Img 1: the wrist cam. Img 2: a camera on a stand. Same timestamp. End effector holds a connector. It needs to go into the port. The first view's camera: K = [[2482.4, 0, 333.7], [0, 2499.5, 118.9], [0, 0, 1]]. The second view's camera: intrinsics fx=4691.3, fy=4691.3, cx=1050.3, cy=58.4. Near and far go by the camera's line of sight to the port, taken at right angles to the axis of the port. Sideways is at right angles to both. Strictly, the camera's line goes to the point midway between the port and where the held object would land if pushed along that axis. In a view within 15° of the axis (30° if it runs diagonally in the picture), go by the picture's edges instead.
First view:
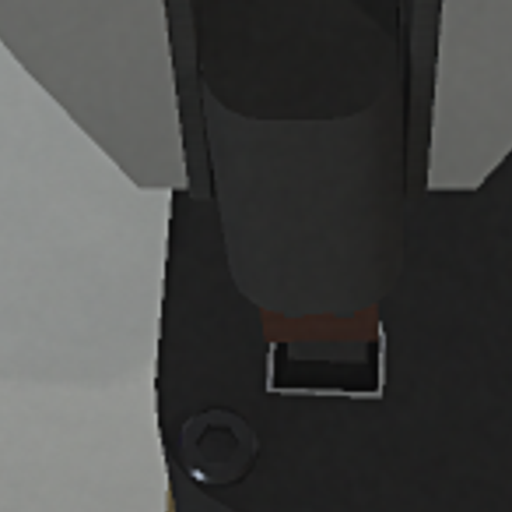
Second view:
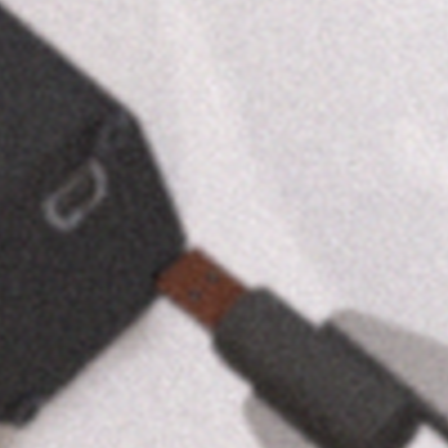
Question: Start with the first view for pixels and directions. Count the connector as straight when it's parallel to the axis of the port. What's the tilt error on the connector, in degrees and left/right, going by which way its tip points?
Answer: 2° right

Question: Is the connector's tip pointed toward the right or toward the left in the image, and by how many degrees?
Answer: Toward the right, 2°

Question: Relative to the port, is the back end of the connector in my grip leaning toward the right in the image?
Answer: No

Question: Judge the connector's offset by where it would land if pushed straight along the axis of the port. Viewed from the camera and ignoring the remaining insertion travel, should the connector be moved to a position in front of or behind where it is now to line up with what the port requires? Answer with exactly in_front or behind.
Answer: behind

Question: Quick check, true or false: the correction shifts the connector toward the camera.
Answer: False

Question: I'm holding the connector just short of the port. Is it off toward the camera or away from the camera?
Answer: It's off toward the camera.
